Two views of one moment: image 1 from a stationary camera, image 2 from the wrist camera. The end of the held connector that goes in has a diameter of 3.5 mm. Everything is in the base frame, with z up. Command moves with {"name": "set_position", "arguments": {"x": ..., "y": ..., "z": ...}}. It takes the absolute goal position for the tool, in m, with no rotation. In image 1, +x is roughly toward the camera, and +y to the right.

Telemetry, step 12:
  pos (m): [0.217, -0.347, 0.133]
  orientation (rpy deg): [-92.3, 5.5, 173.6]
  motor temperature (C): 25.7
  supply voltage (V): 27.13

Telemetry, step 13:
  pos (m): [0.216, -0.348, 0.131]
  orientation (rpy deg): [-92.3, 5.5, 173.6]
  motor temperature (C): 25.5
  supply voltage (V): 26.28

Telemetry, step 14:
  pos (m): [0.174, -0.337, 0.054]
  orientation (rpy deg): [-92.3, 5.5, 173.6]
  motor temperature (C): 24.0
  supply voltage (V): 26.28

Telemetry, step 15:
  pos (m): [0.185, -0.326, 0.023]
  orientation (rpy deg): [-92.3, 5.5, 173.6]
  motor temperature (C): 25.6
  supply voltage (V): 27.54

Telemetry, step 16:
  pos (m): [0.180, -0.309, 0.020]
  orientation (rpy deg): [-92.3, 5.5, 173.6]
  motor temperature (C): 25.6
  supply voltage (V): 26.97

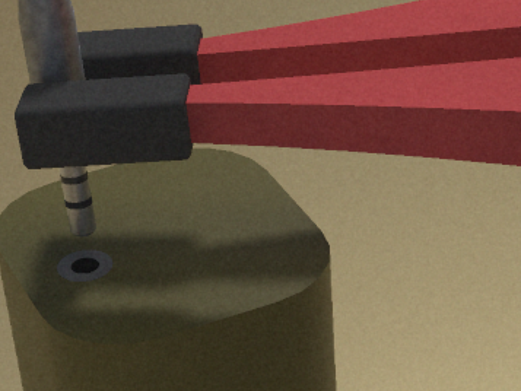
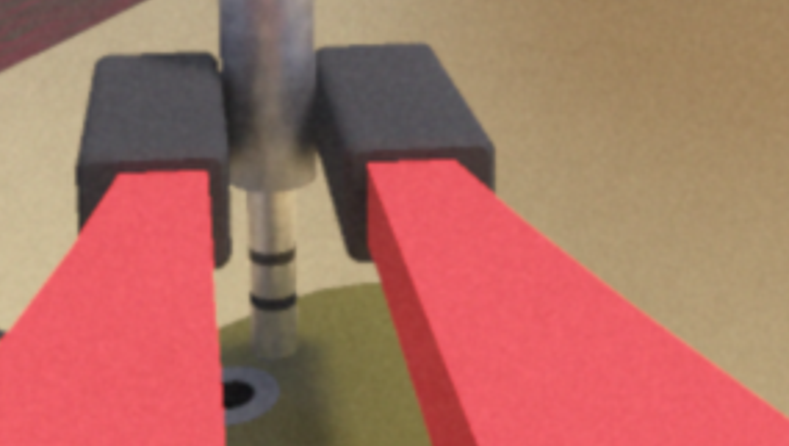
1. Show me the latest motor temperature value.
25.6 C
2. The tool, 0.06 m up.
{"name": "set_position", "arguments": {"x": 0.180, "y": -0.309, "z": 0.080}}
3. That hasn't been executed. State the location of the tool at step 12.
[0.217, -0.347, 0.133]
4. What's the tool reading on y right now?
-0.309 m
